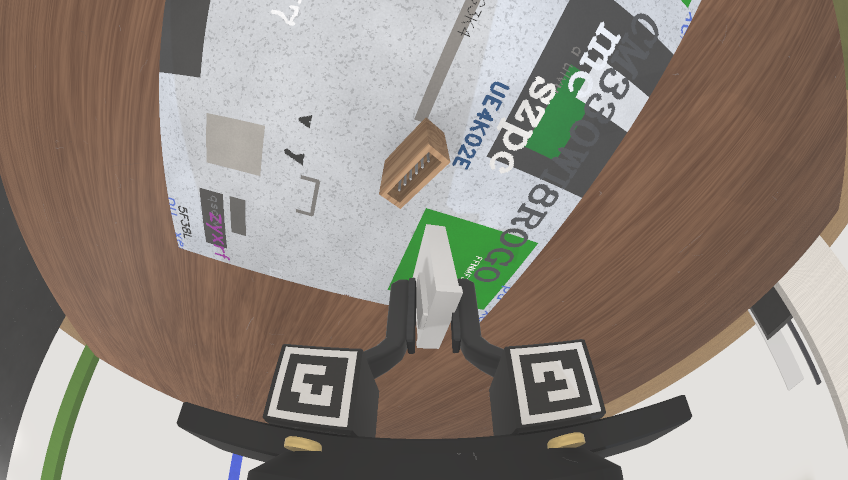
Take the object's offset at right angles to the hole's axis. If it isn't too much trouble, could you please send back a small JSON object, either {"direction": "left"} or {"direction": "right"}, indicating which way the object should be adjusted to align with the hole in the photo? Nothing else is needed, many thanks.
{"direction": "left"}
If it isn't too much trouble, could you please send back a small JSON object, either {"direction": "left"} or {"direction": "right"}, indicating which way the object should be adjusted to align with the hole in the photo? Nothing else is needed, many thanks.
{"direction": "left"}
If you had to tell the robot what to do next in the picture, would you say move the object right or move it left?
I'd say move it left.
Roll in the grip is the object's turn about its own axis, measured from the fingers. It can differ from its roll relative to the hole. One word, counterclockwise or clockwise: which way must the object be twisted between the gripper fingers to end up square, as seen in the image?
counterclockwise
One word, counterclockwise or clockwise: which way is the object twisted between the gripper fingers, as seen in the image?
clockwise
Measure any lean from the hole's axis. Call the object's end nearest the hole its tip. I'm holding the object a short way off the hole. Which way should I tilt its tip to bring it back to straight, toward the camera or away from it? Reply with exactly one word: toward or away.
toward
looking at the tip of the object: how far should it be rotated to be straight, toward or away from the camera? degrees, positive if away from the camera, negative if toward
-4°
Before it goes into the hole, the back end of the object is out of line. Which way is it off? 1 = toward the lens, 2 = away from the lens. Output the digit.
1
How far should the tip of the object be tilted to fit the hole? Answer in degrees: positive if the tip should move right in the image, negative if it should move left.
+3°
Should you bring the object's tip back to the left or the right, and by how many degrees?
The right, 3°
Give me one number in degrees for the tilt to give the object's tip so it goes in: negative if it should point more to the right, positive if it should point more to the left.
-3°
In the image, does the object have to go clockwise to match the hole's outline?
Yes.
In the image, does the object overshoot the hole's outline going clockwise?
No.
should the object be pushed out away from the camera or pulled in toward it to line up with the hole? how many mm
pulled in toward the camera, 12.4 mm
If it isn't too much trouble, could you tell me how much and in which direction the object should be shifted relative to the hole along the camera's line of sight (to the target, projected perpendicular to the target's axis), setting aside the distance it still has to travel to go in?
12.4 mm toward the camera
